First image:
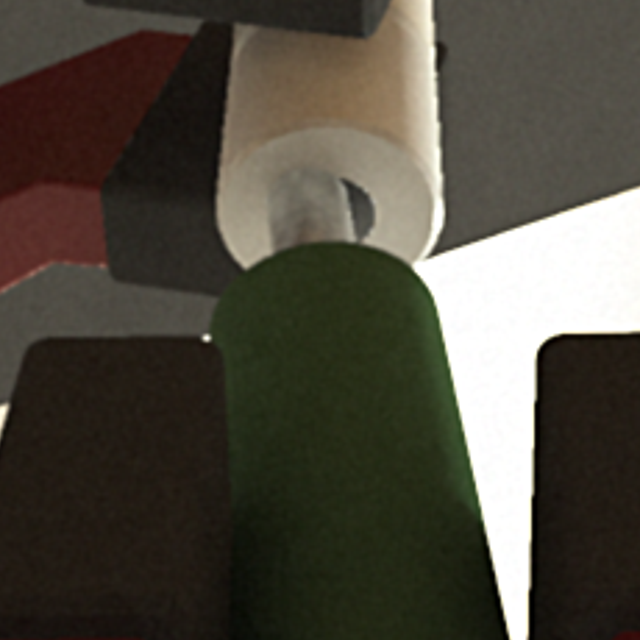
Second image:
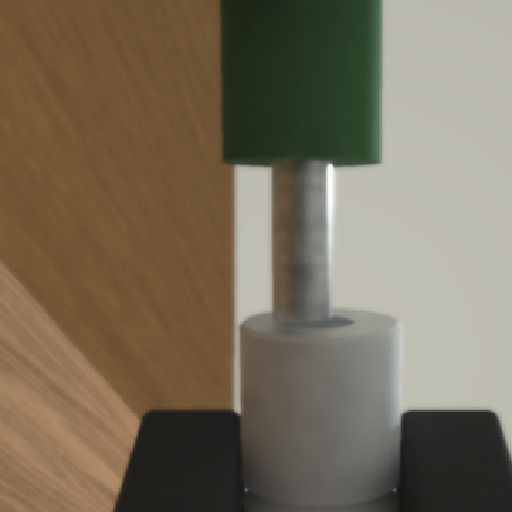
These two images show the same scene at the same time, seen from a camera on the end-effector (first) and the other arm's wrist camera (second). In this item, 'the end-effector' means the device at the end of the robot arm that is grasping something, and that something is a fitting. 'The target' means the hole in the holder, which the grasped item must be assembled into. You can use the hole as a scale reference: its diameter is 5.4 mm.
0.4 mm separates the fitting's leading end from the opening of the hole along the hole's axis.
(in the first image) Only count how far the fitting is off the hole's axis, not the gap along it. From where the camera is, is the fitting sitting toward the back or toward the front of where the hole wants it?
front
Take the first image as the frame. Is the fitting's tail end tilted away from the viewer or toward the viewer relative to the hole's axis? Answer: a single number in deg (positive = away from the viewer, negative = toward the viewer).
0
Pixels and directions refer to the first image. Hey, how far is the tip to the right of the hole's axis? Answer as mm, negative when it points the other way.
-1.4
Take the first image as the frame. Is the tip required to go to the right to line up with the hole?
Yes
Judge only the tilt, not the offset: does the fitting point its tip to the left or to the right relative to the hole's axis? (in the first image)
Left
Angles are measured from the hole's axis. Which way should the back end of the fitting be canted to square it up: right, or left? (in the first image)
It should be canted left.
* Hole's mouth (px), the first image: (329, 215)
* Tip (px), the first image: (306, 199)
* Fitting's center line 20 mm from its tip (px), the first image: (339, 433)
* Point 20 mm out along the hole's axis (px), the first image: (323, 451)
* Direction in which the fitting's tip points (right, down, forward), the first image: [-0.13, -0.57, 0.81]
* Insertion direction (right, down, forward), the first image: [-0.02, -0.57, 0.82]
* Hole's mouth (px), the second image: (320, 321)
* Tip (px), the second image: (302, 319)
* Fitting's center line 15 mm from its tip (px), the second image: (301, 127)
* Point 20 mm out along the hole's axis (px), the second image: (320, 63)
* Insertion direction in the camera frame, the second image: [0.00, 0.97, 0.23]
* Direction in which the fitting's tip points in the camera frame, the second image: [0.00, 0.99, 0.12]
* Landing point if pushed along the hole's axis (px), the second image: (302, 324)
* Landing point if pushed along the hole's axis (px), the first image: (306, 195)
